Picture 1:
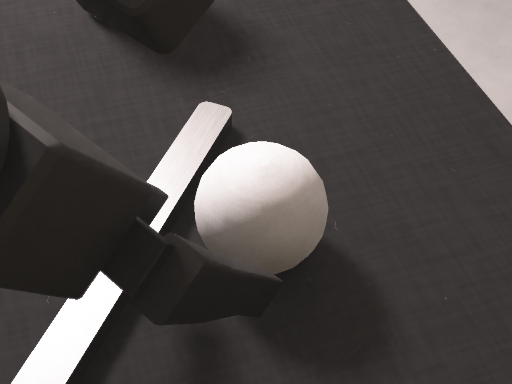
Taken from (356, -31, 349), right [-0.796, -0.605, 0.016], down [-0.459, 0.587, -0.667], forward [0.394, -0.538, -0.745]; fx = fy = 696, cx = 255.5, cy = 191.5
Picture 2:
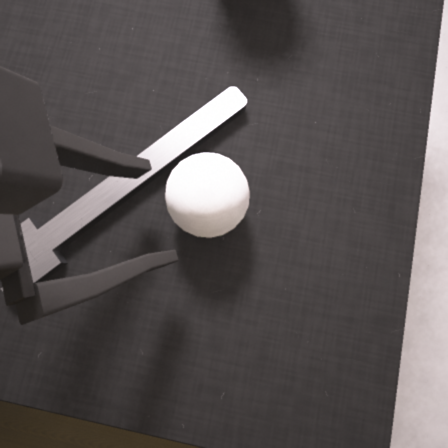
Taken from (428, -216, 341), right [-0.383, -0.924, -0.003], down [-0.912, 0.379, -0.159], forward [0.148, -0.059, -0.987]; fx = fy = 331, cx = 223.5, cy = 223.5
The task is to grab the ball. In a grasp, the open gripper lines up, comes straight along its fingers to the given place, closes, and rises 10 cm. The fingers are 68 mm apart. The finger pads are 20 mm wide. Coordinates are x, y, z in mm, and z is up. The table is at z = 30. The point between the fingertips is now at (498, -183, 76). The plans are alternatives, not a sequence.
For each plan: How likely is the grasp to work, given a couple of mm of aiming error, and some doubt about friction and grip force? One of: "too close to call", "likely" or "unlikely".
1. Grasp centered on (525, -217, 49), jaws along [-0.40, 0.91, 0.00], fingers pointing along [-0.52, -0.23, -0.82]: unlikely
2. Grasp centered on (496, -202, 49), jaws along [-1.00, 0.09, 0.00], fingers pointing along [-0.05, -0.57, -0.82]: unlikely
